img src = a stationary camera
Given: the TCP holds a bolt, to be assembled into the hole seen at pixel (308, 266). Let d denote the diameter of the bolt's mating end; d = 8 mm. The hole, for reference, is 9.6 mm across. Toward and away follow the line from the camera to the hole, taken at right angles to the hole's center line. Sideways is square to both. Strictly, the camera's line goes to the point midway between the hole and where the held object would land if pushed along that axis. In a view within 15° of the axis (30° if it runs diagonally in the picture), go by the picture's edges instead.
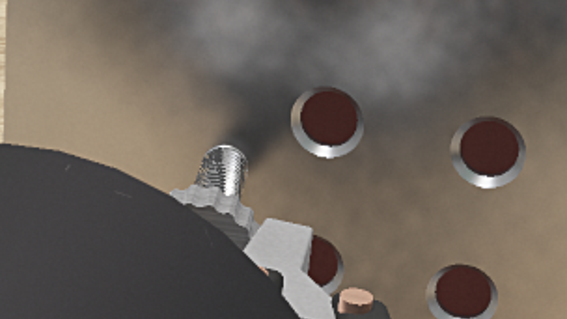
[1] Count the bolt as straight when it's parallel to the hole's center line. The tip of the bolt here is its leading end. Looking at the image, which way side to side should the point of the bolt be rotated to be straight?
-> Right
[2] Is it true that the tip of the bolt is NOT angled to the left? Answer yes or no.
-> no
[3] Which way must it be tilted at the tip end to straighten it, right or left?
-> right
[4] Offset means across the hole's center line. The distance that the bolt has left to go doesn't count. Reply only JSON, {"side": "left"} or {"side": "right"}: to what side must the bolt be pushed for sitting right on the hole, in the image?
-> {"side": "right"}
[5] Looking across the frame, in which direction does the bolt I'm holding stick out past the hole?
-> To the left.
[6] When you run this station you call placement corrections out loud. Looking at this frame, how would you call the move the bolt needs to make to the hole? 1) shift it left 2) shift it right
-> 2
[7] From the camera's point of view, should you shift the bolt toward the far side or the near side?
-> The far side
